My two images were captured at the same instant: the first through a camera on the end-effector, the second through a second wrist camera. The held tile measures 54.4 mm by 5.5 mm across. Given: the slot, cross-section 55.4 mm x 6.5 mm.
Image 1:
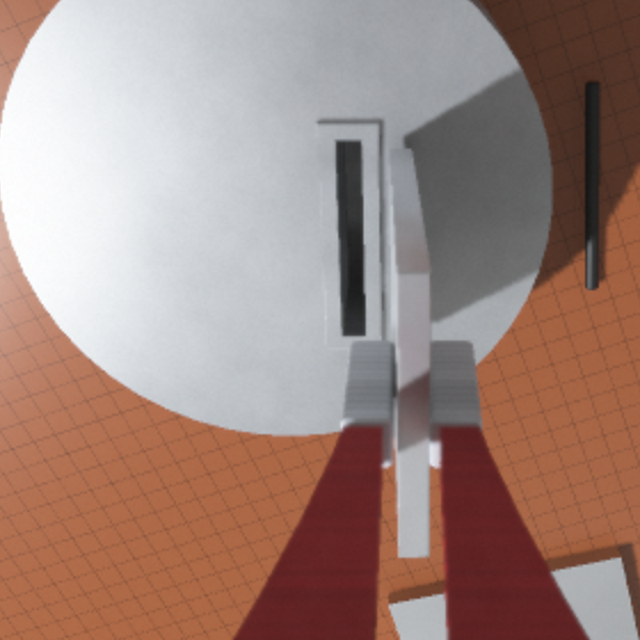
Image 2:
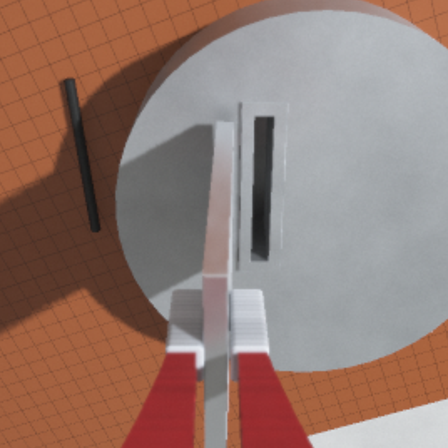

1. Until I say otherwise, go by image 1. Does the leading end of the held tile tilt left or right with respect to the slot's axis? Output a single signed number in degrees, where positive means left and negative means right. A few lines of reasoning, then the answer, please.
Leading end at (401, 252)
50 mm back along its center line: (407, 334)
If it were straight, that would be at (400, 350)
The difference has a component of 5.3 px right
At about 4.86 px/mm, that's 5.3 / 4.86 = 1.1 mm
Its back end leans asin(1.1 / 50) = 1° that way, so its leading end points left
So: 1
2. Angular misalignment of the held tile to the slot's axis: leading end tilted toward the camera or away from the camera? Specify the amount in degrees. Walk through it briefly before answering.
If it were straight, the held tile would be seen about 24° from end-on
It's seen about 20° from end-on
Its back end leans 24 - 20 = 4° toward the camera, so its leading end points away from the camera
So: Away, 4°
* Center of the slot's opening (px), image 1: (351, 242)
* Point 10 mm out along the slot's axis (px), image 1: (349, 258)
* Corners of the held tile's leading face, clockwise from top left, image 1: (389, 148), (411, 148), (411, 347), (391, 348)
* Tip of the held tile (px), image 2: (225, 195)
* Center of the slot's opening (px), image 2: (261, 192)
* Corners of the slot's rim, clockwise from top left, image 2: (254, 116), (274, 116), (268, 261), (250, 261)
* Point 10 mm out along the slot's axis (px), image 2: (263, 205)
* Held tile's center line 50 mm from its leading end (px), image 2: (220, 280)
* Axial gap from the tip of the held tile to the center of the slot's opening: 4.1 mm
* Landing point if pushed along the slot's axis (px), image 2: (225, 190)
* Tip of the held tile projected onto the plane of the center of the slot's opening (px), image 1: (401, 245)
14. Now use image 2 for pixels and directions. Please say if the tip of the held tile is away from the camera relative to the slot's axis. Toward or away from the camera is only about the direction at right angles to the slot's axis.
No
